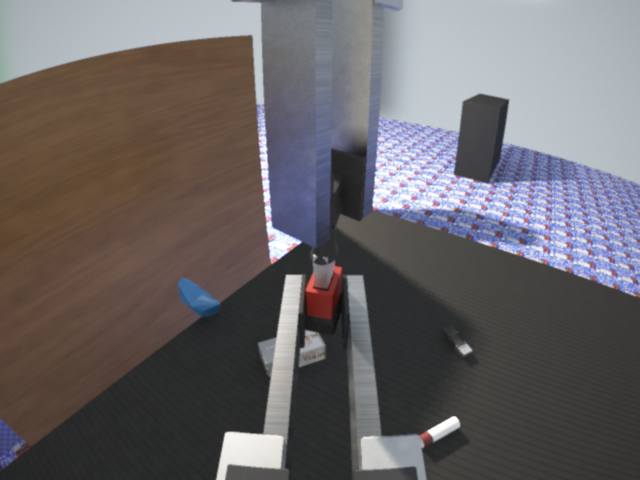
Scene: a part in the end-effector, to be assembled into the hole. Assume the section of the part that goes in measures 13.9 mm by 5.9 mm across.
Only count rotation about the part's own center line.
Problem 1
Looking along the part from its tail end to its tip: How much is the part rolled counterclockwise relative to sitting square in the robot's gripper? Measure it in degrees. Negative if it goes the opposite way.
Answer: +26.0
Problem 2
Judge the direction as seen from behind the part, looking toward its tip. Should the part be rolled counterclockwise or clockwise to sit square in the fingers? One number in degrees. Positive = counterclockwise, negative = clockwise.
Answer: -26.0
